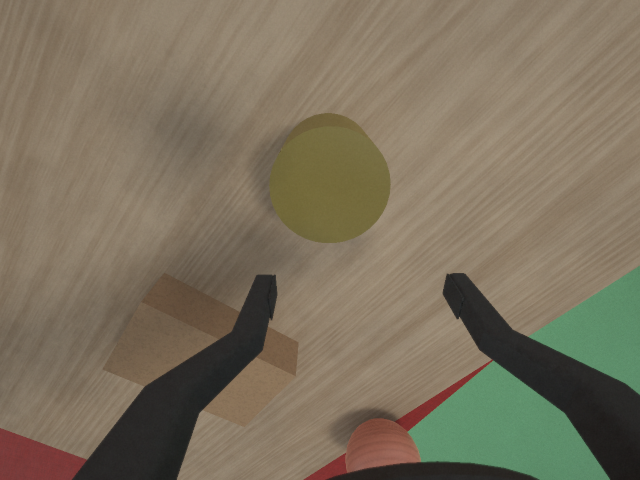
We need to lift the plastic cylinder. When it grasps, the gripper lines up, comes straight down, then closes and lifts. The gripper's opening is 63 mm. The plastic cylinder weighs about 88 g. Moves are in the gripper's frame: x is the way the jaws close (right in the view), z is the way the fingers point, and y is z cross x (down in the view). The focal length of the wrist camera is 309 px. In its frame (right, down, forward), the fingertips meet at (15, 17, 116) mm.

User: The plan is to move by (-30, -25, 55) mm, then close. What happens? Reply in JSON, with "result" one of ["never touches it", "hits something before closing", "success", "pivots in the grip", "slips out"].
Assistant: {"result": "hits something before closing"}

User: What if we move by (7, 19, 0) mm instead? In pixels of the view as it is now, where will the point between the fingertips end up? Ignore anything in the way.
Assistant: (375, 323)

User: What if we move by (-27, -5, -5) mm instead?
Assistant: (285, 280)

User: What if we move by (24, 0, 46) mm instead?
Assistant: (397, 230)

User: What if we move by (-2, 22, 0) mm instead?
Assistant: (351, 328)
